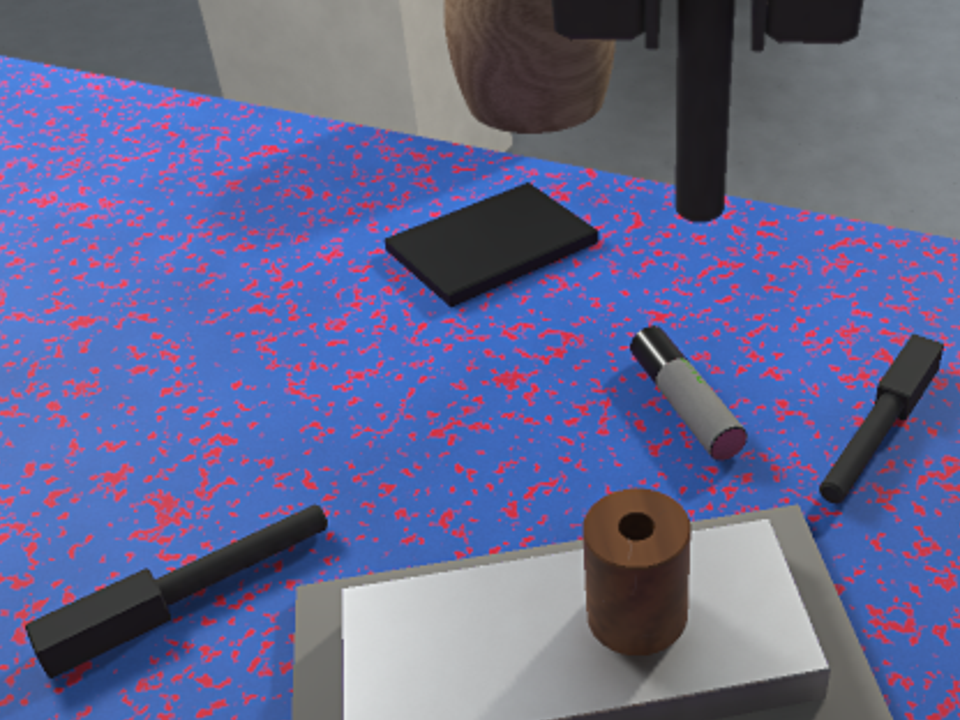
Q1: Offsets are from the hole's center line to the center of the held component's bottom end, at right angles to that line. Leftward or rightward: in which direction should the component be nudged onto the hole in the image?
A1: Leftward
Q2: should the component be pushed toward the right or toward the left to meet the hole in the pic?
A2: toward the left
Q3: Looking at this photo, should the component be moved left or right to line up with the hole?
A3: It should be moved left.
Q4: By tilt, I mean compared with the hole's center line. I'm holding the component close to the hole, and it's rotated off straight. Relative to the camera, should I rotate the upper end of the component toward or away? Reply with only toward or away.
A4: away
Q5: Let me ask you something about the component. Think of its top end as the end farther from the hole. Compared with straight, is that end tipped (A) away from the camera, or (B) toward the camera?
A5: B
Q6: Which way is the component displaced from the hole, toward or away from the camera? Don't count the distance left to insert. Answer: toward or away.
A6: toward
